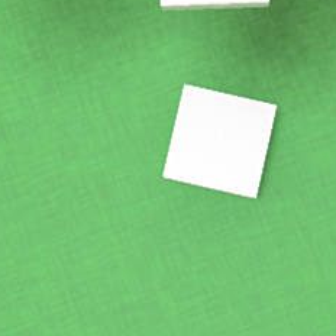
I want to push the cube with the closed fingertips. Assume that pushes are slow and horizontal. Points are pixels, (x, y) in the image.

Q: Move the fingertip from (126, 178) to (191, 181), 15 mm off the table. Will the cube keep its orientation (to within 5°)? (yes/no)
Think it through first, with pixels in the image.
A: In the image, it goes mostly right.
The center of mass is at (220, 144).
The push's line passes below the center of mass.
Pushing right, below the center of mass, turns it counterclockwise.
Answer: no
